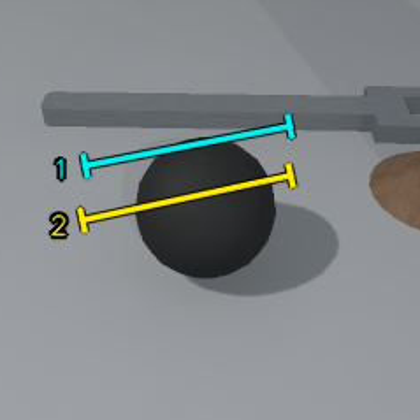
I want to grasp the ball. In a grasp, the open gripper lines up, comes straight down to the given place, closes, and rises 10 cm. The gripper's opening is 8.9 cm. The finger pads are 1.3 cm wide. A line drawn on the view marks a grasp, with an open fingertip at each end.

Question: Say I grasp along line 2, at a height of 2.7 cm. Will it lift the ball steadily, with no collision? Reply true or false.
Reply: true
